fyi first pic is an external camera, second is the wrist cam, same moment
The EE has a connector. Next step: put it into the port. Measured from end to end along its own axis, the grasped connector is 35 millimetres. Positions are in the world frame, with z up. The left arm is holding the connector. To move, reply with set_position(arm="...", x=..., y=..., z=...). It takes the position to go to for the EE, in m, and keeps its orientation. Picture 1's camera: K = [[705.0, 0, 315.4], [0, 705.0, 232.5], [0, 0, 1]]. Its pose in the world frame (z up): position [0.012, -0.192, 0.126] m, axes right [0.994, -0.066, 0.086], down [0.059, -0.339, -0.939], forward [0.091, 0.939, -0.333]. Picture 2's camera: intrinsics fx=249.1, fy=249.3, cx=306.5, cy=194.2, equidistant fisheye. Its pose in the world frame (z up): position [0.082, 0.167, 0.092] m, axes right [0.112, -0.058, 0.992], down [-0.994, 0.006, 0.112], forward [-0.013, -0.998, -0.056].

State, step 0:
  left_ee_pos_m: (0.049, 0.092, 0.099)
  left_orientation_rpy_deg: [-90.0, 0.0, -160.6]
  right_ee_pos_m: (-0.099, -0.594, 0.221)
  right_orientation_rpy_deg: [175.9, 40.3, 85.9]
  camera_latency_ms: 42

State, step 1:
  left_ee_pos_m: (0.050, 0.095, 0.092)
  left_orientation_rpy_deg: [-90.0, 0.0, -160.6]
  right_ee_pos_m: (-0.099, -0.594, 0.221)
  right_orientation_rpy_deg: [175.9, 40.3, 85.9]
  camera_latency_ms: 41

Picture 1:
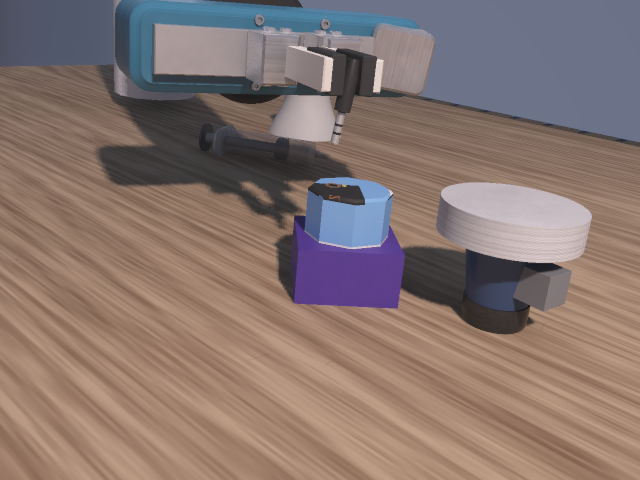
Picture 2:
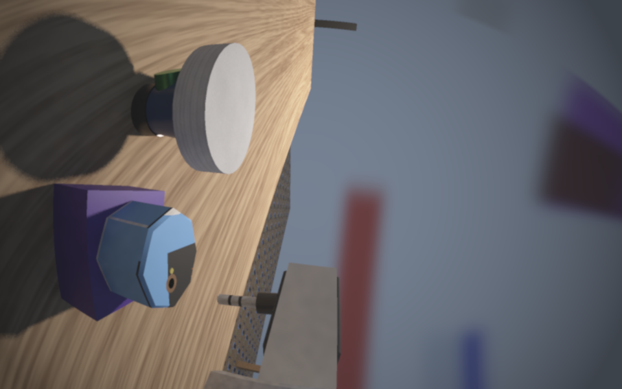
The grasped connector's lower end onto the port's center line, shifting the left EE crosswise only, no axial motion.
set_position(arm="left", x=0.051, y=0.095, z=0.092)

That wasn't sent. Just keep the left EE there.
set_position(arm="left", x=0.050, y=0.095, z=0.092)

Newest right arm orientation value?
[175.9, 40.3, 85.9]

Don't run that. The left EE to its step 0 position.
set_position(arm="left", x=0.049, y=0.092, z=0.099)
